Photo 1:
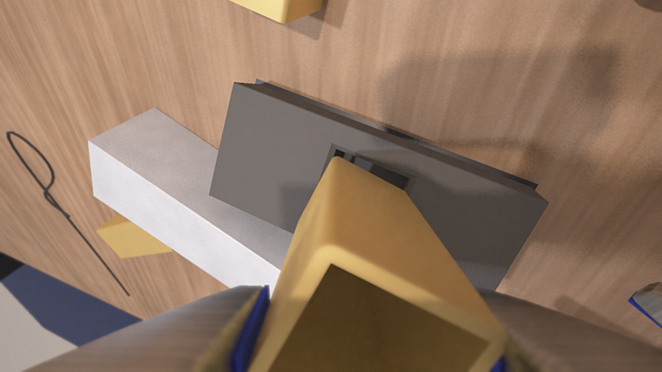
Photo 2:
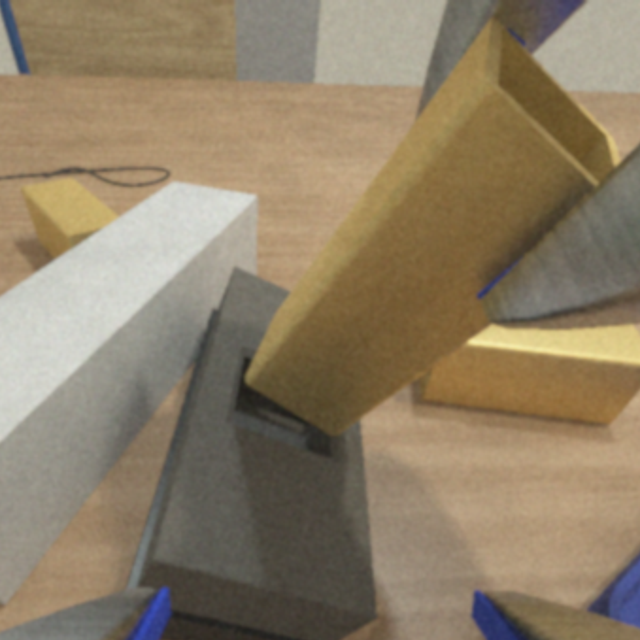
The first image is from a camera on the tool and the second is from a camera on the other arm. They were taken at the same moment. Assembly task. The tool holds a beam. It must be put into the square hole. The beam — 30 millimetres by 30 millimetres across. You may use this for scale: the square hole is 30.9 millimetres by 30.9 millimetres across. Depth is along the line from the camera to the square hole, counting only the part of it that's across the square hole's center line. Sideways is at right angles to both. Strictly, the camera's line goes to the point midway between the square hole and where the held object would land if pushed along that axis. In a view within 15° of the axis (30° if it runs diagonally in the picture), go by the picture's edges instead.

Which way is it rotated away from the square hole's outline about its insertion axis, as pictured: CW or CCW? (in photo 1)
CW

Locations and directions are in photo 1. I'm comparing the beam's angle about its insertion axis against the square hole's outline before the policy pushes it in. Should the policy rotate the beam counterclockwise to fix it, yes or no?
Yes.
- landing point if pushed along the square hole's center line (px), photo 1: (358, 200)
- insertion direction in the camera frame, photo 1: [0.28, -0.24, 0.93]
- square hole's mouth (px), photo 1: (357, 199)
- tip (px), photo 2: (306, 372)
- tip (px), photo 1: (351, 209)
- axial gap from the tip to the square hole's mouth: 12.1 mm

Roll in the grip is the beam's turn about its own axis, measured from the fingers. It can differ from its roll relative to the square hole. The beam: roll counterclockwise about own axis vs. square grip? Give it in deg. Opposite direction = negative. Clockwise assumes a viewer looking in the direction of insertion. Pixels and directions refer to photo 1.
-29
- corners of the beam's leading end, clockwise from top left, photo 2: (277, 309), (358, 364), (337, 439), (243, 381)
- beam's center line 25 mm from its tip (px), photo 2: (360, 316)
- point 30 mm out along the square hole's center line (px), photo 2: (338, 321)
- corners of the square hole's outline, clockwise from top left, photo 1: (334, 149), (410, 179), (380, 248), (311, 217)
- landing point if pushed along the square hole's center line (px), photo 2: (288, 400)
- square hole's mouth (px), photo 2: (288, 400)
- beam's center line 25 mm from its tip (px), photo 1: (354, 237)
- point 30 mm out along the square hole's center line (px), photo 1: (339, 227)

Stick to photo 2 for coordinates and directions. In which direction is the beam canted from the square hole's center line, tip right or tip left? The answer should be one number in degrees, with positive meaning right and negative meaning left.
-9
